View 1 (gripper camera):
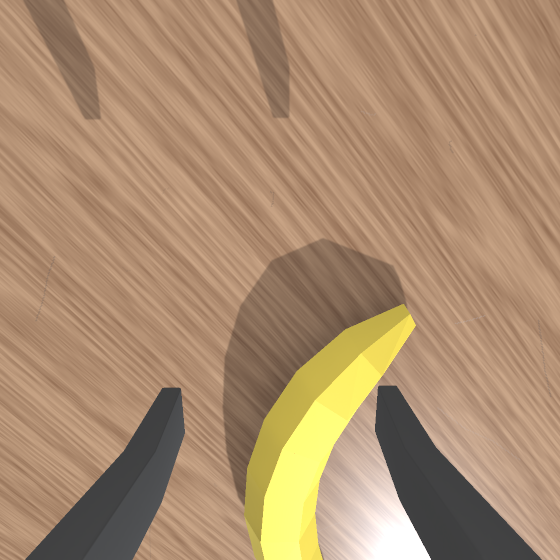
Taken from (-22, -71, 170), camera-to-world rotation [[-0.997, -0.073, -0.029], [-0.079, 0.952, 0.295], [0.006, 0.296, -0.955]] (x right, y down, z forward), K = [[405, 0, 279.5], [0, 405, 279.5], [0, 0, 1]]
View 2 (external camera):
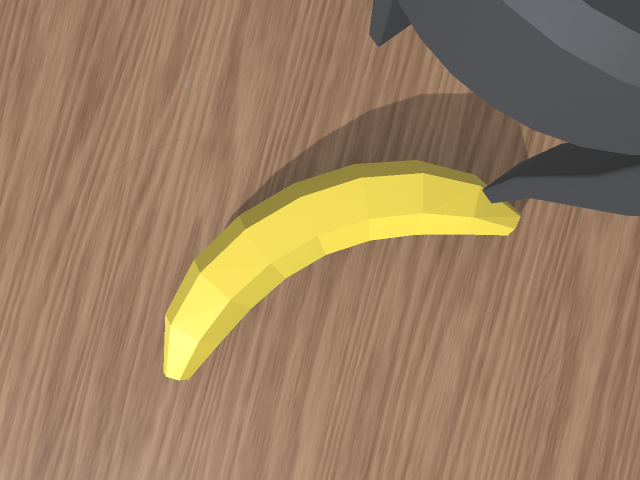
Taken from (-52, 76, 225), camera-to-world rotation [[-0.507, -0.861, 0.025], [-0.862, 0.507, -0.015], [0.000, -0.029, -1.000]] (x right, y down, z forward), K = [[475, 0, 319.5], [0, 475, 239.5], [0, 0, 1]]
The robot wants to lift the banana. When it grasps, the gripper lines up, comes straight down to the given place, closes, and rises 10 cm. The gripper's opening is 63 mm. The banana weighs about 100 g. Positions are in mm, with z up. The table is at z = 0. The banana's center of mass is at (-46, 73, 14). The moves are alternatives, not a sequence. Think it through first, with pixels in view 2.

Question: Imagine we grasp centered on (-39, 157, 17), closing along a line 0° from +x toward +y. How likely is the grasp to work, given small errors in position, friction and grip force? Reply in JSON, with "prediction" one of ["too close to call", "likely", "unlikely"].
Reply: Open fingertips: (108, 260) and (180, 386)
Their height above the table: 17 mm
Way in: clear.
The fingers overlap it by 3 mm from their tips.
They meet a corner or a slope.
That's too steep for friction to hold.
Answer: {"prediction": "unlikely"}

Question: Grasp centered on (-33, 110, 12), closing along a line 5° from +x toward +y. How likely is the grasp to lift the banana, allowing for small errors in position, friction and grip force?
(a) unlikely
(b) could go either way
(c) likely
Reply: Open fingertips: (191, 200) and (272, 315)
Their height above the table: 12 mm
Way in: clear.
The fingers overlap it by 18 mm from their tips.
Width at the pads: 34 mm
Once gripped, the pads press on it head-on.
Weight: about 100 g
Center of mass: (318, 238), 39 mm horizontally from the middle of where it's gripped
The pads can hold that.
Answer: c

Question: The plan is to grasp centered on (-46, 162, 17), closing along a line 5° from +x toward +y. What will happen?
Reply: Open fingertips: (100, 283) and (183, 401)
Their height above the table: 17 mm
Way in: clear.
The fingers overlap it by 1 mm from their tips.
They meet a corner or a slope.
That's too steep for friction to hold.
Answer: It slips out as the fingers close.

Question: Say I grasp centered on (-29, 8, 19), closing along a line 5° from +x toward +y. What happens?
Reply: Open fingertips: (384, 72) and (469, 189)
Their height above the table: 19 mm
Way in: a finger hits the banana at (457, 199).
Answer: A finger hits the banana on the way in.

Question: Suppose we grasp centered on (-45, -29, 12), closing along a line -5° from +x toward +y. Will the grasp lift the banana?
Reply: Open fingertips: (480, 61) and (541, 186)
Their height above the table: 12 mm
Way in: clear.
Between the pads: nothing. They close 10 mm to the side of it.
Answer: No

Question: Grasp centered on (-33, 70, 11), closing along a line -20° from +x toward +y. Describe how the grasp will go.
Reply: Open fingertips: (298, 143) and (322, 280)
Their height above the table: 11 mm
Way in: clear.
The fingers overlap it by 19 mm from their tips.
Width at the pads: 38 mm
Once gripped, the pads press on it about 5° from head-on.
Weight: about 100 g
Center of mass: (318, 238), 9 mm horizontally from the middle of where it's gripped
The pads can hold that.
Answer: It's held firmly, and lifts cleanly.
